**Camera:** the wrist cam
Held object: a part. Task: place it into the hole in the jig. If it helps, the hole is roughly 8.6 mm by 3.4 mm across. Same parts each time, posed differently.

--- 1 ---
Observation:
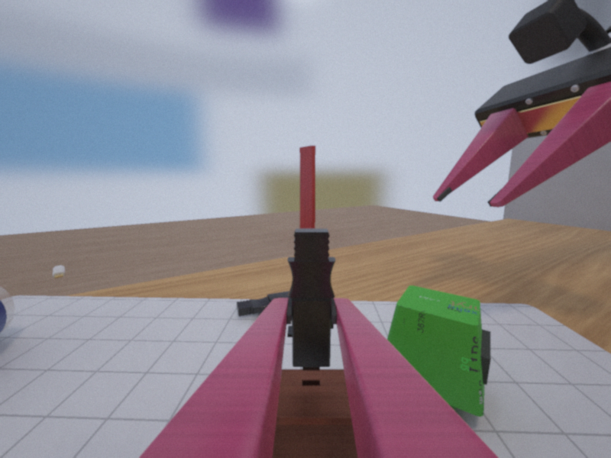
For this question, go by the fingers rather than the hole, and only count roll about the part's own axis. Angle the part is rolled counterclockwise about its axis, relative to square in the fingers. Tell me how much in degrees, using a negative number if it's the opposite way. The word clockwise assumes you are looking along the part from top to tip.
0

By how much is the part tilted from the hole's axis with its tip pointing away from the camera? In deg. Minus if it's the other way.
0

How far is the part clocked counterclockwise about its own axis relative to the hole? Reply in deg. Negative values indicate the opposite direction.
0

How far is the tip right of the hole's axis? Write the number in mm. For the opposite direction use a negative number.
0.0

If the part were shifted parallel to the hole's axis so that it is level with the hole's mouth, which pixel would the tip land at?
(311, 382)

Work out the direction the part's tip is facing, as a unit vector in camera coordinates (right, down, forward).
[0.00, 0.98, 0.18]

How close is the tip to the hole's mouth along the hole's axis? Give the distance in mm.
7.6 mm

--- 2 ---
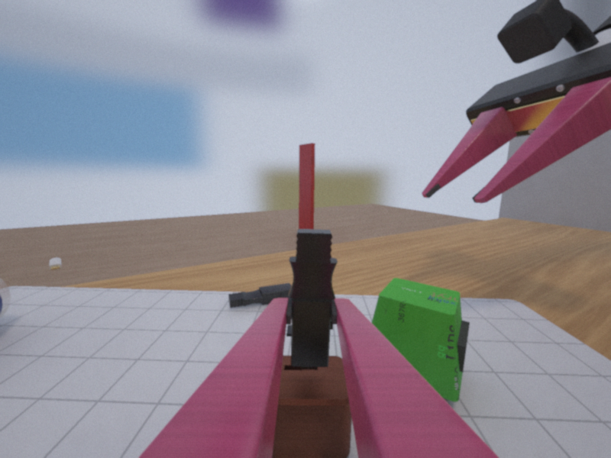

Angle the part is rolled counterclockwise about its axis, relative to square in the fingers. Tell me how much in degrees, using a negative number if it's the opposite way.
0

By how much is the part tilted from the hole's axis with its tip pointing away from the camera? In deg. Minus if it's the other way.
+1

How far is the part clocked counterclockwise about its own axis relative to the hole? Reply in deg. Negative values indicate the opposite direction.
0

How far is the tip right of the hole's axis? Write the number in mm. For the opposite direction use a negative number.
+7.6

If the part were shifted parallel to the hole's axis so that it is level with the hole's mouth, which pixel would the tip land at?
(308, 376)

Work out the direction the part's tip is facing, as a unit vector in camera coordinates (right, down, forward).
[-0.03, 0.98, 0.20]

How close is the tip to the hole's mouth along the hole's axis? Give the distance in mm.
4.5 mm

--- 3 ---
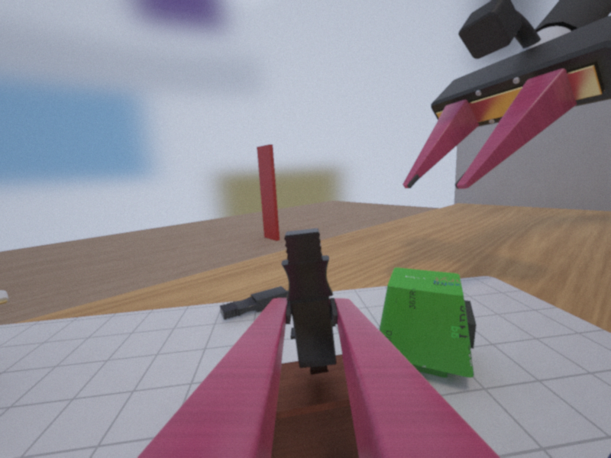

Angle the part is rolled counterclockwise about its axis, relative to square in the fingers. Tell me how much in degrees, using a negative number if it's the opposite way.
0

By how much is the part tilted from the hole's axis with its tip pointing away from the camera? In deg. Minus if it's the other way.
+1

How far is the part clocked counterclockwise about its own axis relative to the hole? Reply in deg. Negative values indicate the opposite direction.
-9

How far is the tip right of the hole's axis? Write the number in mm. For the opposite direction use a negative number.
-0.2

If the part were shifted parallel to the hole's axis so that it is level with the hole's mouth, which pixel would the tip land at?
(319, 373)

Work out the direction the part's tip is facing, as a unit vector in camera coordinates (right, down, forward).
[0.12, 0.97, 0.20]

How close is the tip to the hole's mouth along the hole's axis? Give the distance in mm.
3.1 mm

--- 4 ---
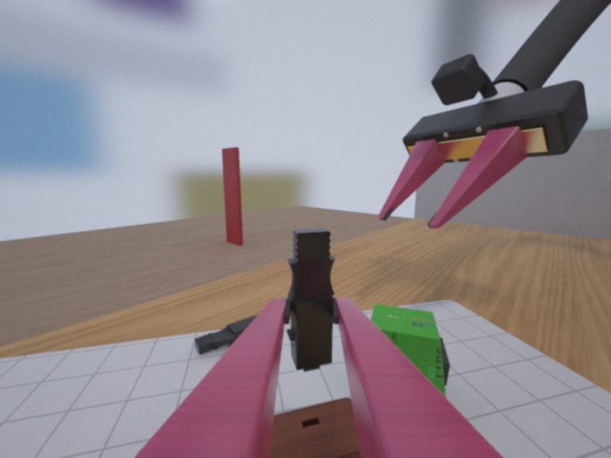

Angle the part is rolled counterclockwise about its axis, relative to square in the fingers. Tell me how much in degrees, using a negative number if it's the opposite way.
+16

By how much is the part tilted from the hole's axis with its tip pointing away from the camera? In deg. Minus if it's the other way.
0

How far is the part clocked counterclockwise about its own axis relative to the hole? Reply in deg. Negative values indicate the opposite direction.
0

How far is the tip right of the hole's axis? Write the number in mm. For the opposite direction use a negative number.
+0.1

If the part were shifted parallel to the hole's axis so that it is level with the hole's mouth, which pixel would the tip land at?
(310, 422)

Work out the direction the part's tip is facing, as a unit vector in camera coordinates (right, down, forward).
[0.00, 0.98, 0.18]

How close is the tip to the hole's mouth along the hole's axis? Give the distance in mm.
29.5 mm
